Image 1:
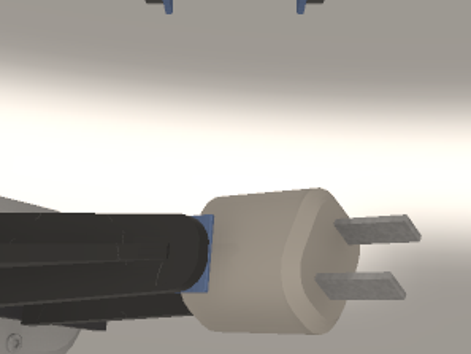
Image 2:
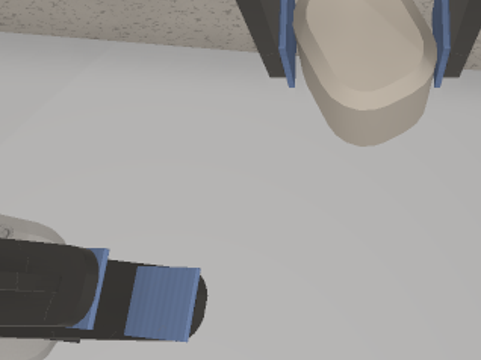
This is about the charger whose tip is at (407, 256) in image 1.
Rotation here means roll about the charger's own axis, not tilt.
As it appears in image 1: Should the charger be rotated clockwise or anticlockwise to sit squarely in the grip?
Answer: anticlockwise
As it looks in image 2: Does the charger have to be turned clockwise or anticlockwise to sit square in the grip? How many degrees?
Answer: 28° clockwise
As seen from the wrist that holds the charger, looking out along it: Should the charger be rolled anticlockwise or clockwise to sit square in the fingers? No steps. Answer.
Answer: clockwise
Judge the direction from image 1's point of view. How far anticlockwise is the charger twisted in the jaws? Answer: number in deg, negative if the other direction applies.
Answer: -28
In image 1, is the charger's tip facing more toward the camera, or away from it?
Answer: toward
